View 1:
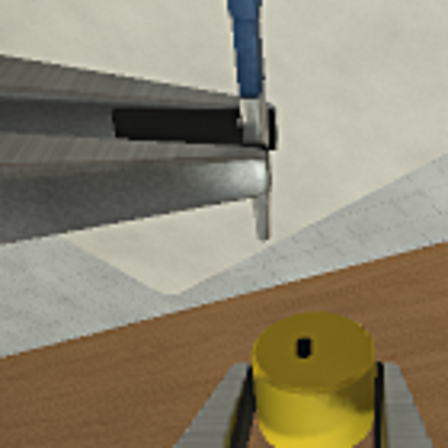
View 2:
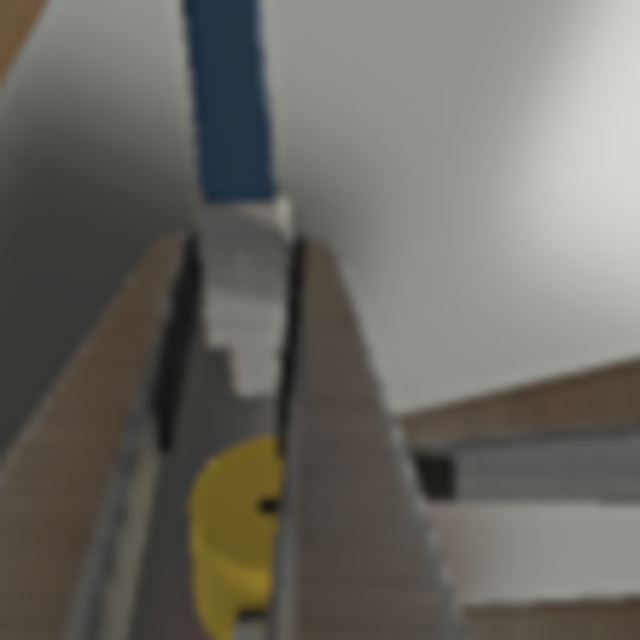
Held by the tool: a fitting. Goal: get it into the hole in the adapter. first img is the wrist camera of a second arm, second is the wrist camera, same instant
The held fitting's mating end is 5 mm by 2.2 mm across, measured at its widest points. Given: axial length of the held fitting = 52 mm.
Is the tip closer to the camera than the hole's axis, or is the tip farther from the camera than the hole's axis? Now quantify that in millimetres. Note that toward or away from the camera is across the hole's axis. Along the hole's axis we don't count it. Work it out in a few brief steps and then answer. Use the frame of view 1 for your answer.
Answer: View 1: tip at [264, 233], hole at [304, 347]
View 2: tip at [256, 387], hole at [281, 506]
Let g be the gap along the axis, d the offset away from view 1's camera, and s the offset to the right in view 1
s ≈ -5.1 mm
In view 1 it looks 18.9 mm out along the axis: 0.75 g + 0.66 d + 0.01 s = 18.9
In view 2 it looks -2.2 mm across the axis (right is positive): -1.0 d - 0.03 s = -2.2
Solving: g = 23.2 mm, d = 2.4 mm
Final answer: farther, 2.4 mm
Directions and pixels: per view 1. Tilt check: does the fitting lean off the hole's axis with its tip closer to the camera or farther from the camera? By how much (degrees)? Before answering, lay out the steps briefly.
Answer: If it were straight, the fitting would be seen about 57° from end-on
It's seen about 59° from end-on
Its tail end leans 59 - 57 = 2° farther from the camera, so its tip points closer to the camera
Final answer: closer, 2°
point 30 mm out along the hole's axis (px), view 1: [294, 202]
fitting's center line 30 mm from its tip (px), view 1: [249, 55]
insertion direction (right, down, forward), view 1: [-0.03, 0.82, 0.58]
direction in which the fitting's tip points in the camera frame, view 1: [-0.02, 0.84, 0.54]
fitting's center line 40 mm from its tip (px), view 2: [227, 65]
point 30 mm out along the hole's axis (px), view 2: [274, 305]
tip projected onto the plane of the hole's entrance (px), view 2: [262, 541]
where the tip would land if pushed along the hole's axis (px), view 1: [274, 341]
